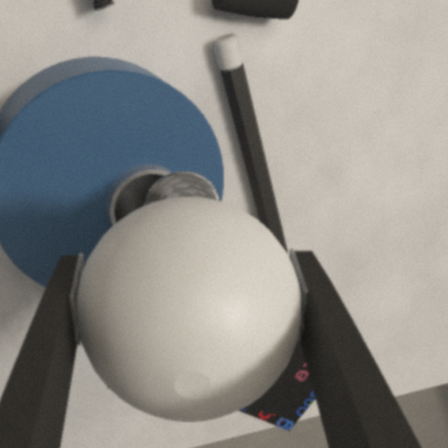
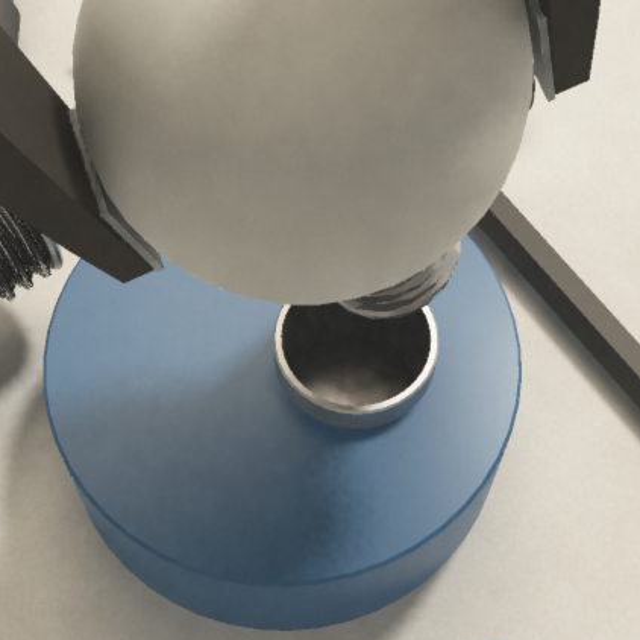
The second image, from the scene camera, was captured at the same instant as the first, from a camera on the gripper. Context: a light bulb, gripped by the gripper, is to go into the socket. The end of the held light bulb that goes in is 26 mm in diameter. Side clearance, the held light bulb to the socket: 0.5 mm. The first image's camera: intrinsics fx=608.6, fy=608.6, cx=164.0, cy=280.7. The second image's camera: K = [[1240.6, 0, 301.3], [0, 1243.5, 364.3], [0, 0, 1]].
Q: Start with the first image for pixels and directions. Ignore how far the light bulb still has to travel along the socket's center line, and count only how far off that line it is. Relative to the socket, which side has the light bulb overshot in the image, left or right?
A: Right

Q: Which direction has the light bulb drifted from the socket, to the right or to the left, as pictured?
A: It has drifted to the right.

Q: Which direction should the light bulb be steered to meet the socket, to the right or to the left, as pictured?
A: It should be steered to the left.

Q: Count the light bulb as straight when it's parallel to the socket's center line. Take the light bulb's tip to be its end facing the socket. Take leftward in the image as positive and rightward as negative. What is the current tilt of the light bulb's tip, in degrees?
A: -16°

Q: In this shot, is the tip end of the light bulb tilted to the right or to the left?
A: It's tilted to the right.

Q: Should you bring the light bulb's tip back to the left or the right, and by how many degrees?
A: The left, 16°

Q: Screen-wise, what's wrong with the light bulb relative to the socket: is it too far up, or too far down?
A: It's too far up on the screen.

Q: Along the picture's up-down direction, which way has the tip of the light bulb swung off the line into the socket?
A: Upward

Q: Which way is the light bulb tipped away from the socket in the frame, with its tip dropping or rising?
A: rising
